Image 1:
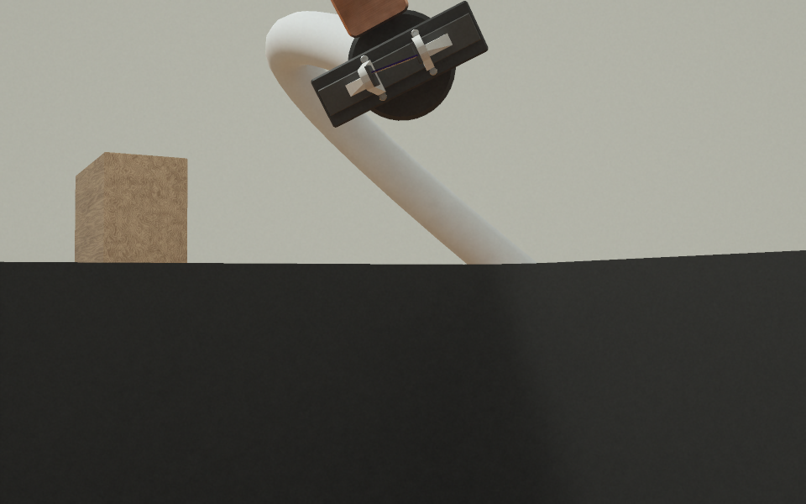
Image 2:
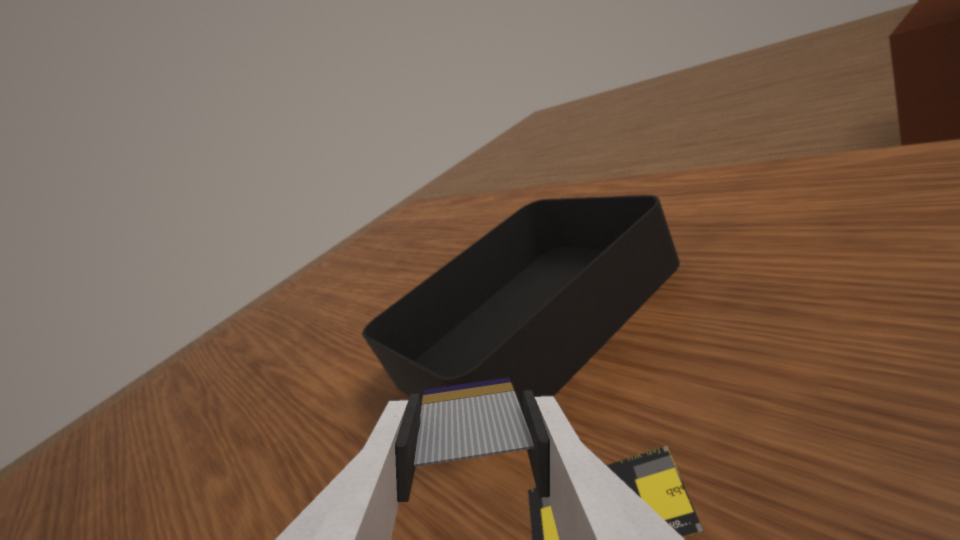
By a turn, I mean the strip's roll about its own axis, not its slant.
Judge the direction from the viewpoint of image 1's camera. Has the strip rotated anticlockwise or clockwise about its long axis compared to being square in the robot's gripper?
Clockwise
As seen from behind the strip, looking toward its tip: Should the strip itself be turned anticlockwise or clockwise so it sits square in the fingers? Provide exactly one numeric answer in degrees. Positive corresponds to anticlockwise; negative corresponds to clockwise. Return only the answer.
-6
